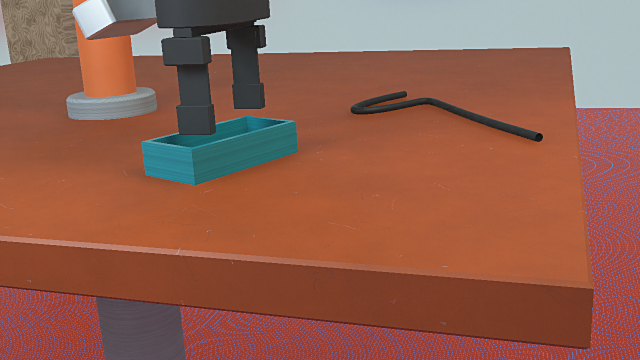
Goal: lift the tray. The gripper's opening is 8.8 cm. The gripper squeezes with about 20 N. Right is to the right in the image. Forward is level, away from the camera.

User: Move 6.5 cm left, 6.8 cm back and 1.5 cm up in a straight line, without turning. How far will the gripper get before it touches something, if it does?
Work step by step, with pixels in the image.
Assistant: Path of the gripper's tip: [225, 119] to [109, 121]
Height above the table: 2.5 cm to 4.0 cm
Nothing is in the way.
Answer: All the way
